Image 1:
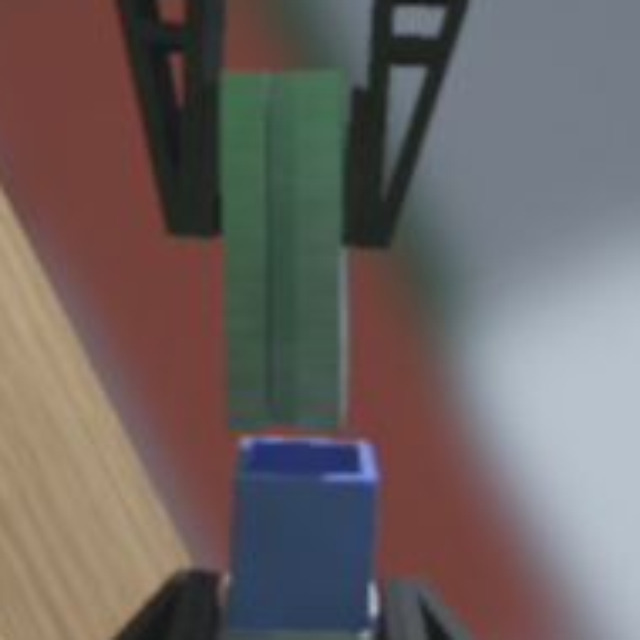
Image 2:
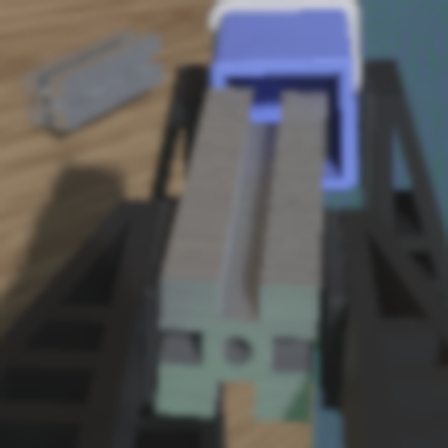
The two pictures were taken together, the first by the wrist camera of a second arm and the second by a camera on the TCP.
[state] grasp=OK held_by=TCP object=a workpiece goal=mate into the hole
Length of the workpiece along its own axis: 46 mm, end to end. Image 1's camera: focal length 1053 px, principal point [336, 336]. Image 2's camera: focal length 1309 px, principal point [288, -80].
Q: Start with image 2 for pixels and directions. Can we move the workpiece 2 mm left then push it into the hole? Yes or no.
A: No. That move goes the wrong way. Tilt the workpiece's rear end 2° right, pivoting on its tip. Turn it 5° counterclockwise, as seen from its rear end. Move the workpiece 2 mm right. Then slide it straight in.
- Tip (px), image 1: [288, 417]
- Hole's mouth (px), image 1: [304, 456]
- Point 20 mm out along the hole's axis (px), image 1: [310, 312]
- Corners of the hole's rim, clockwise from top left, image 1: [251, 439], [358, 443], [363, 475], [244, 471]
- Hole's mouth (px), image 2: [284, 128]
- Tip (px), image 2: [265, 144]
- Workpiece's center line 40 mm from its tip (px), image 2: [241, 318]
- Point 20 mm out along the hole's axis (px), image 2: [283, 197]
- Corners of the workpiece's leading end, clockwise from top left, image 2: [209, 87], [326, 95], [319, 200], [205, 193]
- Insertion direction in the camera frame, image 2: [0.01, -0.26, 0.97]
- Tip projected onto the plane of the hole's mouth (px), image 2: [266, 127]
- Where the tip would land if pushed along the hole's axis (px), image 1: [286, 455]
